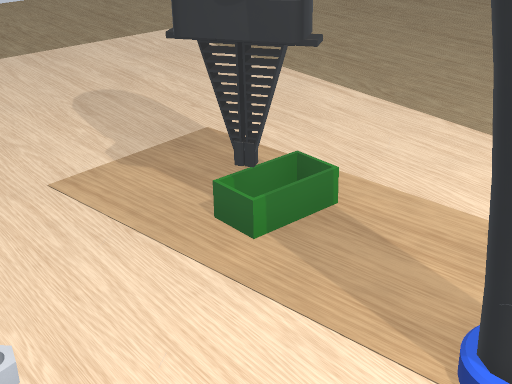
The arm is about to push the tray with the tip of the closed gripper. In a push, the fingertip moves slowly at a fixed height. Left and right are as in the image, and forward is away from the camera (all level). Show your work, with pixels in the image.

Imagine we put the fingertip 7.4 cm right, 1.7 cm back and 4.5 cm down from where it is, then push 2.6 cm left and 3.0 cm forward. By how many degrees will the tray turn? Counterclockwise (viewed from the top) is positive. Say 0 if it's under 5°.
Center of mass: [276, 196]
Path: [329, 215] to [299, 201]
Looking along the push, its line passes 1.8 cm right of the center of mass.
Pushing on the right turns it counterclockwise.
Answer: 25
